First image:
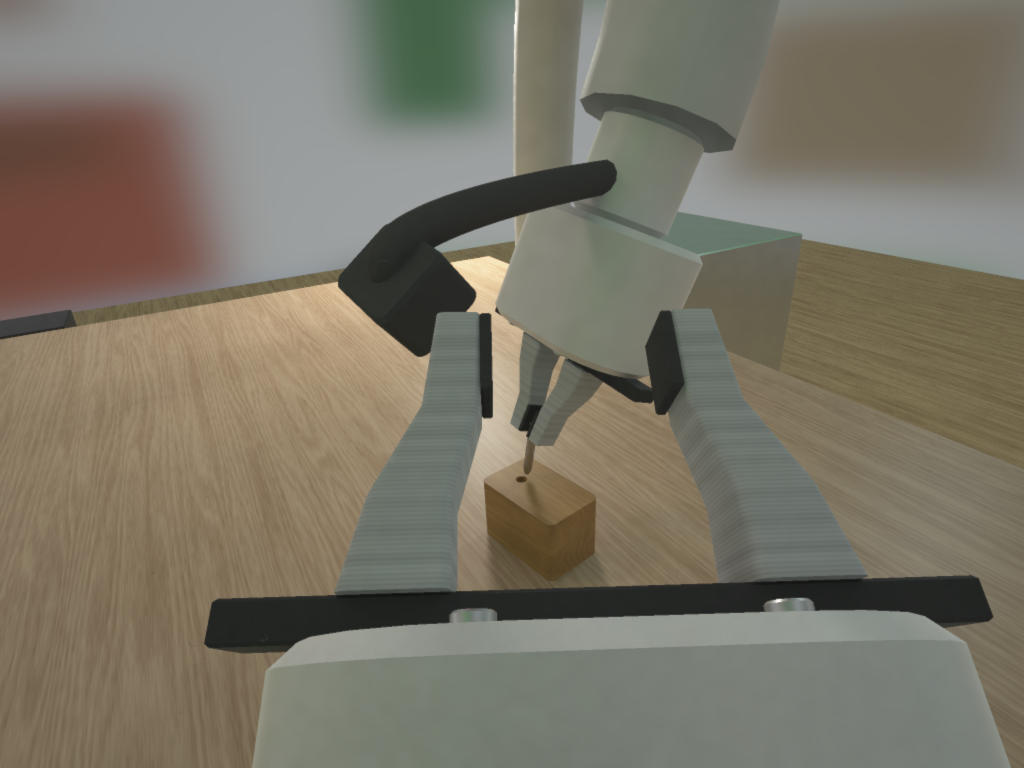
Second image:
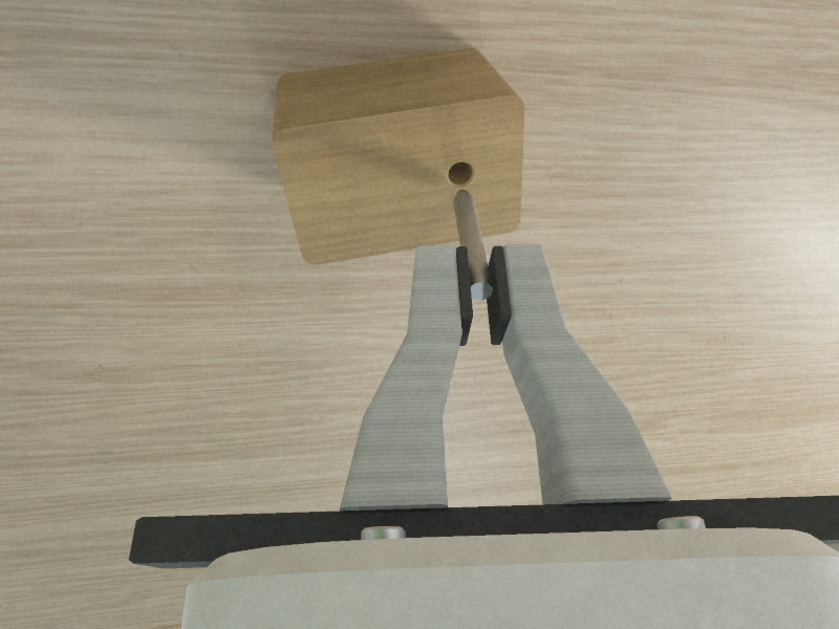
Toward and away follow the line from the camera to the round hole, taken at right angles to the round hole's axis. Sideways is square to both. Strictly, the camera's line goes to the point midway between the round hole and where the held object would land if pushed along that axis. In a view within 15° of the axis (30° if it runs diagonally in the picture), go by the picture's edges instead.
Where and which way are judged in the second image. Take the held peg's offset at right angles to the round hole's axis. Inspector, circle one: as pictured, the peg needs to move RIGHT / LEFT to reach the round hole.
Right
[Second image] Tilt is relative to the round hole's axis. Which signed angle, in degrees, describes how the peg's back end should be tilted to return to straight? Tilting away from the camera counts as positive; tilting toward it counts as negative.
-2°
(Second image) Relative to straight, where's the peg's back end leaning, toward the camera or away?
It's leaning away from the camera.
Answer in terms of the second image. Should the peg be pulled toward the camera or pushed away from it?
pulled
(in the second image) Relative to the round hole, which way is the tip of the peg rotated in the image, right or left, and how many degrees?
Right, 8 degrees
